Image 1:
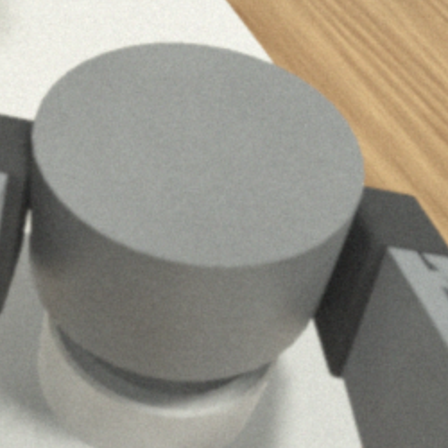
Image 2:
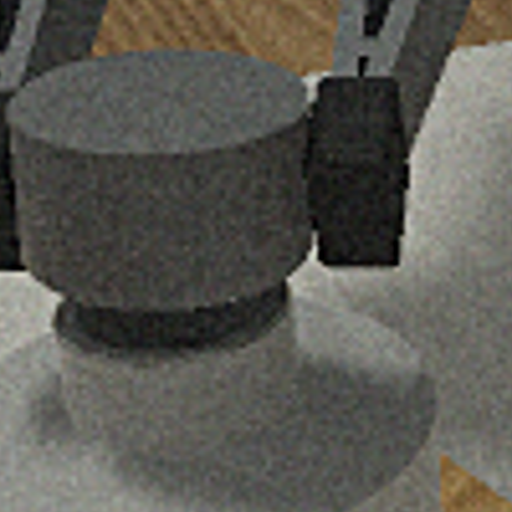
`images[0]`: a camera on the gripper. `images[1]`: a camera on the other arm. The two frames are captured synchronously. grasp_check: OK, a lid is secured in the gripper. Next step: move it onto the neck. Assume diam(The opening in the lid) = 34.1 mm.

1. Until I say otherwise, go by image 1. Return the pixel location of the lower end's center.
[176, 259]

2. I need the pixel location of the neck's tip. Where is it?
[167, 313]

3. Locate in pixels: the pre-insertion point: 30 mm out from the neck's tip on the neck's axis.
[223, 143]

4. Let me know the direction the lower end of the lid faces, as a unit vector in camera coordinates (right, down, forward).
[-0.11, 0.78, 0.62]

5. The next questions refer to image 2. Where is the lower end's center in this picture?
[166, 245]

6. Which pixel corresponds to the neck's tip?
[171, 302]

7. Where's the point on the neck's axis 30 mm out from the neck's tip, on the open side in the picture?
[141, 92]

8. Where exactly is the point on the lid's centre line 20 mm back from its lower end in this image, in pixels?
[159, 101]

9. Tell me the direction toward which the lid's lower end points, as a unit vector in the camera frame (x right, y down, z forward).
[0.05, 0.82, 0.57]

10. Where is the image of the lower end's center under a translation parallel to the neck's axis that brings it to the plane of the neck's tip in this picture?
[175, 307]

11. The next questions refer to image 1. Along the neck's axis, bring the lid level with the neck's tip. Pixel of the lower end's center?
[162, 303]

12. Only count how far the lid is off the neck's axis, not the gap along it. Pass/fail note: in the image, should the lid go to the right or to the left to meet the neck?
To the right

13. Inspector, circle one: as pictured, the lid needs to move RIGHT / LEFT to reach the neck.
Right

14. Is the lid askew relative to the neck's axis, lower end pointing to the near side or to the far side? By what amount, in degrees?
far side, 2.6°

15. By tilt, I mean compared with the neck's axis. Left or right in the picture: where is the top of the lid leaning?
Left

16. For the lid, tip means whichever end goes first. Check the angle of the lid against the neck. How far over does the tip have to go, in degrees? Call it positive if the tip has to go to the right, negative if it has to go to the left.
-3.9°

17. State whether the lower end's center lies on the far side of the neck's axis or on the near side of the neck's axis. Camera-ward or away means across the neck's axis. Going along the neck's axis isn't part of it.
far side

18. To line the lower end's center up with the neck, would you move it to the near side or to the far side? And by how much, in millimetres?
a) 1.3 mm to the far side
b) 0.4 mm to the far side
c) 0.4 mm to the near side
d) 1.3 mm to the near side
d
